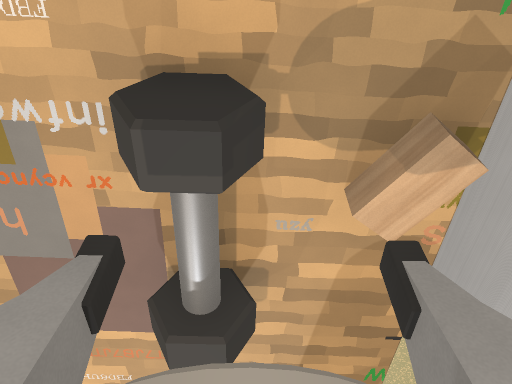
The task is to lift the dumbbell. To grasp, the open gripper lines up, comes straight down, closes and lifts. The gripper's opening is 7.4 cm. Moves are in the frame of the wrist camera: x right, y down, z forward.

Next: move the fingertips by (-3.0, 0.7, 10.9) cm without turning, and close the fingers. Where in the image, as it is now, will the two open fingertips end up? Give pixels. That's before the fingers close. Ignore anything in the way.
(133, 234) and (266, 236)

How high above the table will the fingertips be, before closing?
2.7 cm

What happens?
It's held firmly, and lifts cleanly.

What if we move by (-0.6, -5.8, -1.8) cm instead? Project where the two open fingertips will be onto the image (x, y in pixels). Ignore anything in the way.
(71, 20) and (378, 26)

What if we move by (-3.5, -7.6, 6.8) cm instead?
(96, 60) and (258, 64)

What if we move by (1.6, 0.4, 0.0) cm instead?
(178, 262) and (436, 267)
